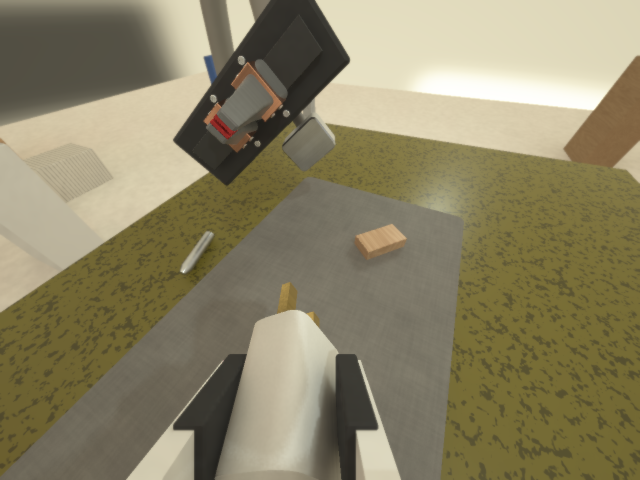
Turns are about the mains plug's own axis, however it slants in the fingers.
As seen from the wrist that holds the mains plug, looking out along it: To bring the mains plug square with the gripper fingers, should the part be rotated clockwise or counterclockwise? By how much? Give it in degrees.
Clockwise, 25°
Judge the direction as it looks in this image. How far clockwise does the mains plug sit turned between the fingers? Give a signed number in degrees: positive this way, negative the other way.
-25
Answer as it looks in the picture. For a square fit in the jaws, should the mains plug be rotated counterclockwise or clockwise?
Clockwise
